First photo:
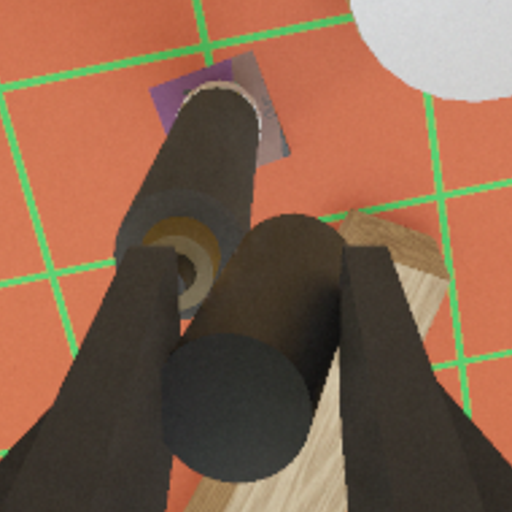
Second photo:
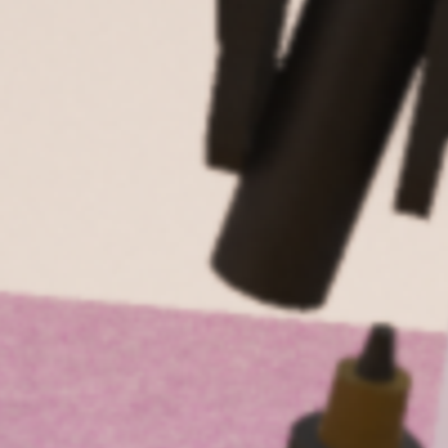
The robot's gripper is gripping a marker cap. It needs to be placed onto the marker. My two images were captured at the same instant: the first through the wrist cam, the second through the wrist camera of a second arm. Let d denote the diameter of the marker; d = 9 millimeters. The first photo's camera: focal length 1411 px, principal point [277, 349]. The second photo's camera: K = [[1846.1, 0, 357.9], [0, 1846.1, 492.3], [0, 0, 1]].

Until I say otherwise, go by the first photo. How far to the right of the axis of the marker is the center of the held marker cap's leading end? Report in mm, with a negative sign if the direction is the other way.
12.7
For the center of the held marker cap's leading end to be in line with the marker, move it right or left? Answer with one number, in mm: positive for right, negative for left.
-12.7
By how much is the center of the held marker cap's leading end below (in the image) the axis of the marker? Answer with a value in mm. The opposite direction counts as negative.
-1.9
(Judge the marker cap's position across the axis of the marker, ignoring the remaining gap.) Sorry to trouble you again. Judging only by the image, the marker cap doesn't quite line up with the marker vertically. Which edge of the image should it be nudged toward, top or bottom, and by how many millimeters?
Bottom, 1.9 mm
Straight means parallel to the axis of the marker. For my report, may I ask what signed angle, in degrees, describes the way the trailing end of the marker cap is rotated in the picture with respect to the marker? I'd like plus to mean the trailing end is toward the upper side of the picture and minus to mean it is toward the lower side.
-4°
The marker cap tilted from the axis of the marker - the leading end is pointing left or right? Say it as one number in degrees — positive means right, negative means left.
9
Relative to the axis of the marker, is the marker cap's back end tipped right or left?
Left
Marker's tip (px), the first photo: [171, 285]
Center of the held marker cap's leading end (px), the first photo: [295, 273]
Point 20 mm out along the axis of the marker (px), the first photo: [154, 341]
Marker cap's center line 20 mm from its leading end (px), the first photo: [261, 345]
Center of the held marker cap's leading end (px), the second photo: [266, 283]
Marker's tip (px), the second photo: [384, 327]
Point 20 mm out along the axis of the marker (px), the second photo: [426, 145]
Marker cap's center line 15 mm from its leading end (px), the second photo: [317, 148]
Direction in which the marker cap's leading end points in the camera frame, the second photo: [-0.36, 0.83, 0.42]
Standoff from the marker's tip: 2.6 mm
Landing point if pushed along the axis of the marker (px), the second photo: [262, 306]
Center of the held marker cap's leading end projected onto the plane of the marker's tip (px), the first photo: [295, 267]
